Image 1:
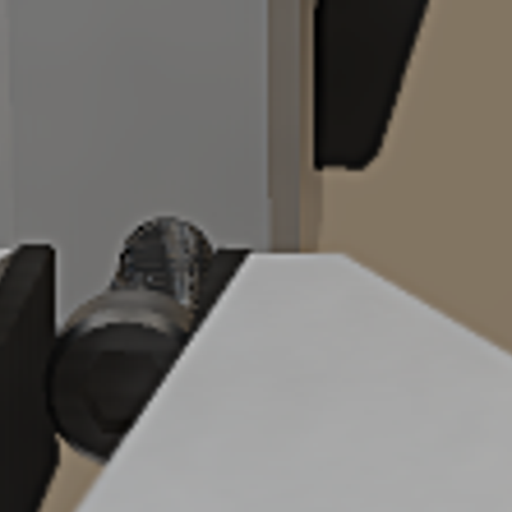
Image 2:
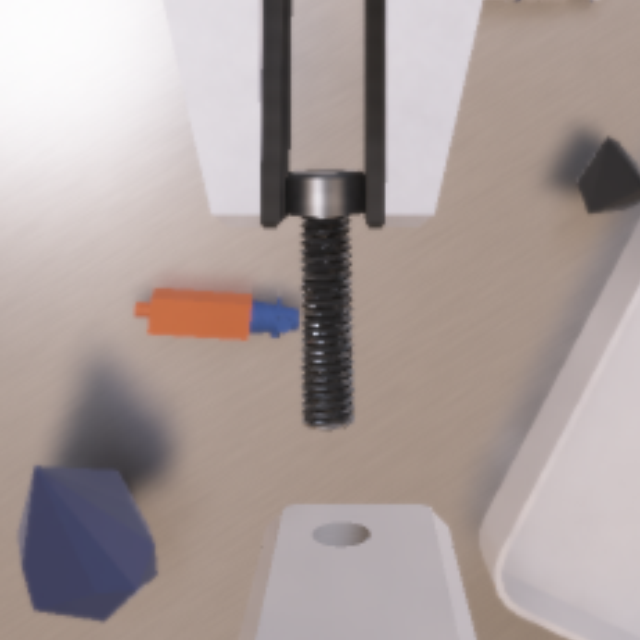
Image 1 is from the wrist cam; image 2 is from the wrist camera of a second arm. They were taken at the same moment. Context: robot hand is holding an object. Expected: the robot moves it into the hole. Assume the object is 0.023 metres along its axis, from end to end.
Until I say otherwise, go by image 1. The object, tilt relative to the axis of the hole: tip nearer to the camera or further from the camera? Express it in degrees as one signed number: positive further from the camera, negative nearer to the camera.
2

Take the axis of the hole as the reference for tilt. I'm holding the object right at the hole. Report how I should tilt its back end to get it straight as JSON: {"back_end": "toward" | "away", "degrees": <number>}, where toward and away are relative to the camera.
{"back_end": "away", "degrees": 2}

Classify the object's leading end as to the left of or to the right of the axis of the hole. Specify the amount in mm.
0 mm

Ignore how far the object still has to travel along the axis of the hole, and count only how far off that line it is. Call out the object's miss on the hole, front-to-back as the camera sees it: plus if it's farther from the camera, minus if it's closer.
-3 mm

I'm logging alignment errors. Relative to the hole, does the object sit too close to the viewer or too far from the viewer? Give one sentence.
It sits too close to the viewer.

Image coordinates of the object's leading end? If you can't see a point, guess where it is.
(167, 264)

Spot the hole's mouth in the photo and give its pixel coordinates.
(167, 264)

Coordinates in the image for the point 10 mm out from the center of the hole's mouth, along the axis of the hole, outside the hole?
(148, 318)

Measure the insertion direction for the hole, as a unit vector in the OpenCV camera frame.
[0.05, -0.23, 0.97]

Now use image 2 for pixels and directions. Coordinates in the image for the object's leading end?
(328, 422)

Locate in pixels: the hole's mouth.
(341, 534)

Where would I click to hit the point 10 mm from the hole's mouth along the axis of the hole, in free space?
(341, 420)

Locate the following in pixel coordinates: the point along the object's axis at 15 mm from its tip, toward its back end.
(326, 253)

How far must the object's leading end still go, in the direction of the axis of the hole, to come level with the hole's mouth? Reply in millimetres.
11 mm

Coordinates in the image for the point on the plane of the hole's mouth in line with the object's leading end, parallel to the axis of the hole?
(327, 549)

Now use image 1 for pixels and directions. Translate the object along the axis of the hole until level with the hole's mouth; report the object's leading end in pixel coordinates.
(186, 209)

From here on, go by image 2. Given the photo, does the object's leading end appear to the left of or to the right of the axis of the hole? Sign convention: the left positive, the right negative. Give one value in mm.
1

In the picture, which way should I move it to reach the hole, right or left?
right
